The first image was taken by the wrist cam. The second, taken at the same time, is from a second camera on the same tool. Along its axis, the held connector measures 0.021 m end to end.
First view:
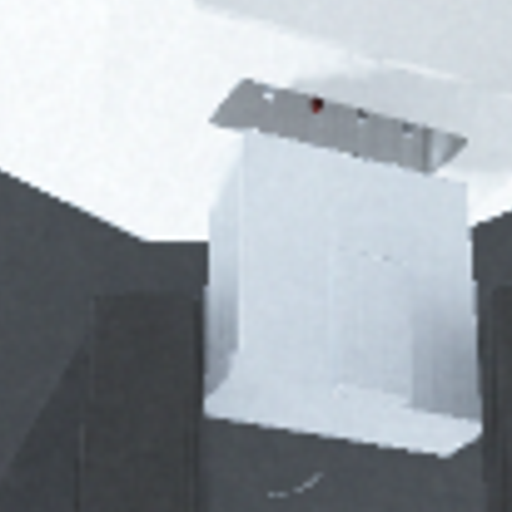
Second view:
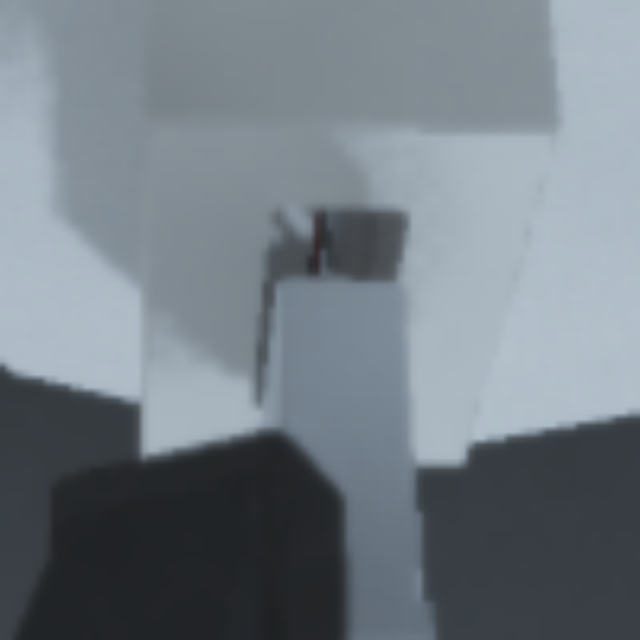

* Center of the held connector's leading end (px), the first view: [340, 174]
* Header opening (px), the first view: [339, 131]
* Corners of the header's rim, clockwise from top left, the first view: [241, 76], [472, 139], [427, 180], [204, 123]
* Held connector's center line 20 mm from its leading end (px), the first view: [345, 408]
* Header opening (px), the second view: [325, 316]
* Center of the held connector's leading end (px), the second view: [325, 379]
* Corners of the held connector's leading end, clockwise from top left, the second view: [276, 274], [406, 277], [367, 469], [255, 467]
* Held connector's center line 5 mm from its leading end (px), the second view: [327, 457]
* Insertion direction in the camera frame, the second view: [-0.01, -0.88, 0.47]
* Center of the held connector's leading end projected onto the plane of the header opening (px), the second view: [323, 316]
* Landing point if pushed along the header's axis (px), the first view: [340, 130]
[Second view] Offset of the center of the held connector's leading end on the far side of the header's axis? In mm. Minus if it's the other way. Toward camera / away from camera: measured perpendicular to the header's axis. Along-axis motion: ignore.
0
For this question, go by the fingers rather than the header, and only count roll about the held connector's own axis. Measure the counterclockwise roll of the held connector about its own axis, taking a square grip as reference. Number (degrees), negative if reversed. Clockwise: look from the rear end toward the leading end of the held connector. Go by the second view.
-28
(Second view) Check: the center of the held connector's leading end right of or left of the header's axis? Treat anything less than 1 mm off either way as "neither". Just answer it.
neither
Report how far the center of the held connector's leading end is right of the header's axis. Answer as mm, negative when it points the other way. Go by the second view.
0
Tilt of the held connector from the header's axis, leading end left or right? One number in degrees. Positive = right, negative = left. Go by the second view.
0
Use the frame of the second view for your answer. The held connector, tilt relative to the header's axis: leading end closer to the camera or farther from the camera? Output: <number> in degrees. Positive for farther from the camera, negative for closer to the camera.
0
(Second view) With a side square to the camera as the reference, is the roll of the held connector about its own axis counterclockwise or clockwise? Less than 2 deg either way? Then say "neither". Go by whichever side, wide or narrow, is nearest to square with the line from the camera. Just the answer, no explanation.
Clockwise
